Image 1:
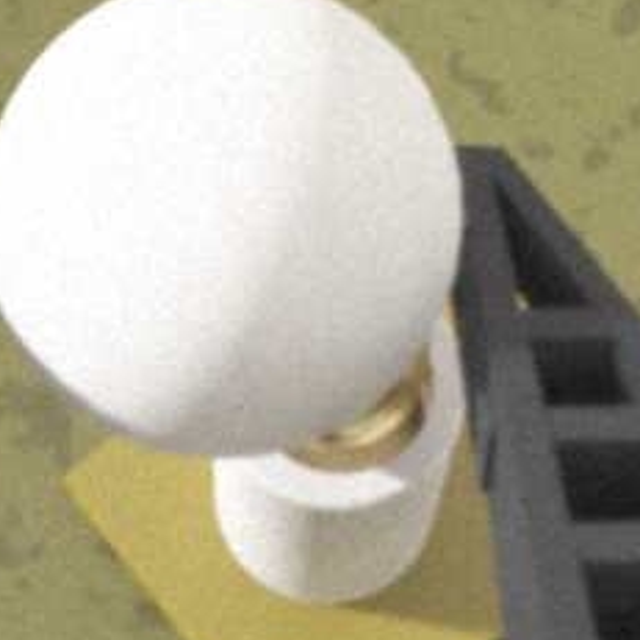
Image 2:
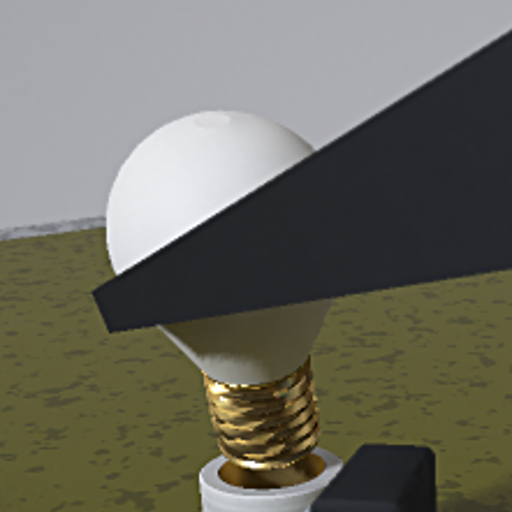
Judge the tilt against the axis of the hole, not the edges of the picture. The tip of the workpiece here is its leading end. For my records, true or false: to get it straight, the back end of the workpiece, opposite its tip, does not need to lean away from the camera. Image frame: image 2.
False

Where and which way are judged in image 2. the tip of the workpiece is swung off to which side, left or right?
right

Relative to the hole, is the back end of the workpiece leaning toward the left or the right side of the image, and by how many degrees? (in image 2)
Toward the left side, 4 degrees

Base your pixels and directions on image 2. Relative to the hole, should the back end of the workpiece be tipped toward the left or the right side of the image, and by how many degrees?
Toward the right side, 4 degrees
